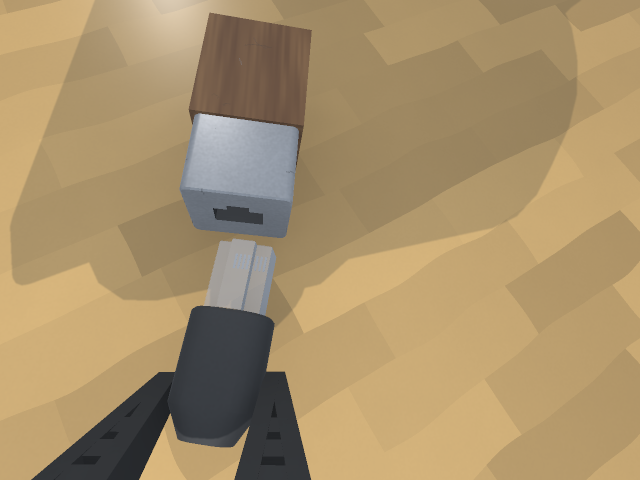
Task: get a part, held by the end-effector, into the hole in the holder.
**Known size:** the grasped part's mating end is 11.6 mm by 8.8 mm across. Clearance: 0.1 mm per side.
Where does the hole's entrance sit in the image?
(238, 216)

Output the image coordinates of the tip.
(249, 248)

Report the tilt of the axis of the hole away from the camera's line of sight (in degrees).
66.8°

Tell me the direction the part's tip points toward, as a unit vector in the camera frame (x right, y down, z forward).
[0.14, -0.92, 0.37]

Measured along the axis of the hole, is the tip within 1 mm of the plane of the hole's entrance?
No

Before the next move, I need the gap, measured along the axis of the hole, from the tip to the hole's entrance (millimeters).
9.8 mm

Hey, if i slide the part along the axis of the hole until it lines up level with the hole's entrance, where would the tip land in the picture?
(254, 209)

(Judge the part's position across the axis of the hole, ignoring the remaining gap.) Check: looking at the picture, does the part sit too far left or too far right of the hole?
Too far right

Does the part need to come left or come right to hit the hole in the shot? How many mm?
Left, 3.4 mm

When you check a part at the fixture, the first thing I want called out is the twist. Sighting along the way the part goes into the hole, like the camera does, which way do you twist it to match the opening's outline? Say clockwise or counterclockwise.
clockwise

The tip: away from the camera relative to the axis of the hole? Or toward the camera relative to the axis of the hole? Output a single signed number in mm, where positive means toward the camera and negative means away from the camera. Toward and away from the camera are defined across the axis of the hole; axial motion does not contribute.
5.8

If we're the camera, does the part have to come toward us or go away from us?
away from us
